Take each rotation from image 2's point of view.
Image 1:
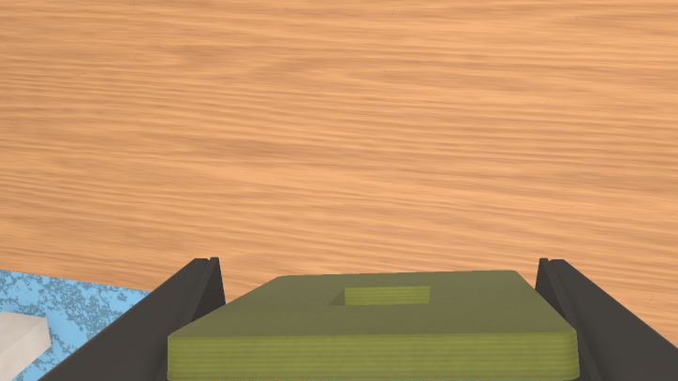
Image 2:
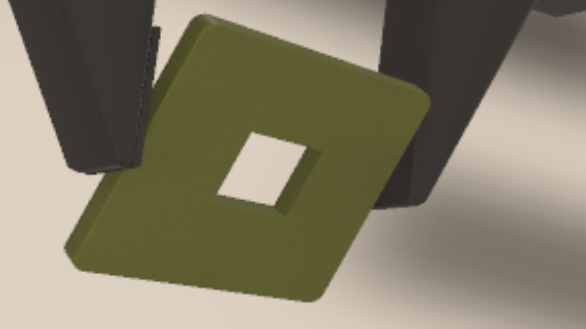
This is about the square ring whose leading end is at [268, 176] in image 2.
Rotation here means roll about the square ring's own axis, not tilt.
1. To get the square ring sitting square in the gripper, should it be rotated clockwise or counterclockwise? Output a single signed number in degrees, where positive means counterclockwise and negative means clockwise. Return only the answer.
6.1
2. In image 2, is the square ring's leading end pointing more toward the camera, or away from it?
Toward
